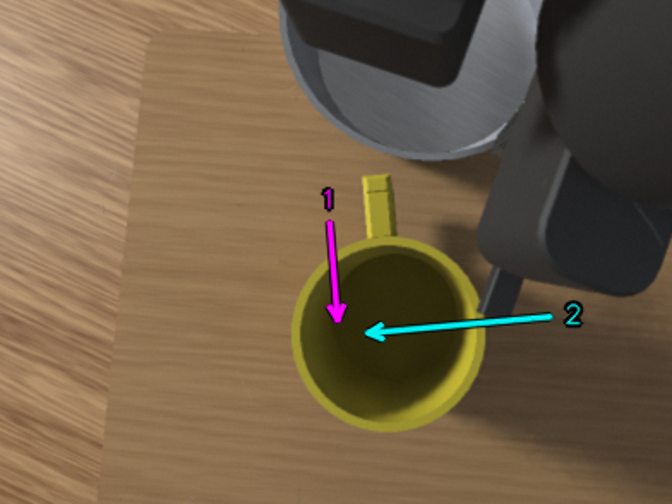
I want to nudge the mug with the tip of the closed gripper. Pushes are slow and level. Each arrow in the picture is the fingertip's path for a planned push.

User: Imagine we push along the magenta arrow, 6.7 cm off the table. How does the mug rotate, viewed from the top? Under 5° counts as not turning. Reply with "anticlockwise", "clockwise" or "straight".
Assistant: anticlockwise
